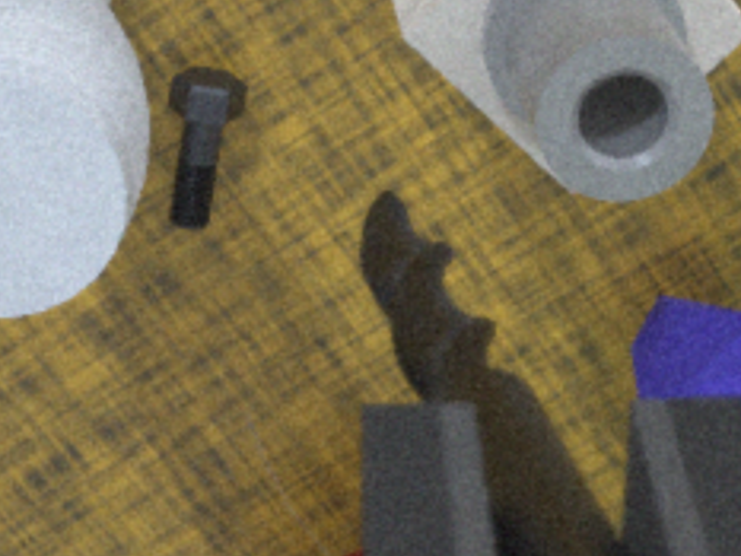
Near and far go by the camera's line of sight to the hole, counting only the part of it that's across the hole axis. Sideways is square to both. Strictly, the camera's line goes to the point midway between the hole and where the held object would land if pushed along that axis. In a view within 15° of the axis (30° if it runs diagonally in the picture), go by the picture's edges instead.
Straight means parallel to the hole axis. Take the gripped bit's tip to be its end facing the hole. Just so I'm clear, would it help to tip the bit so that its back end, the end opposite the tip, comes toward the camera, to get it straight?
No
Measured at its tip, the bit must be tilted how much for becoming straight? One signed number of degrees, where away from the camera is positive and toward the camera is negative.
-8°
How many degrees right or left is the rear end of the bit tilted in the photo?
6° right.
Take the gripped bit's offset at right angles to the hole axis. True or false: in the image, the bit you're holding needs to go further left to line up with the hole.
False
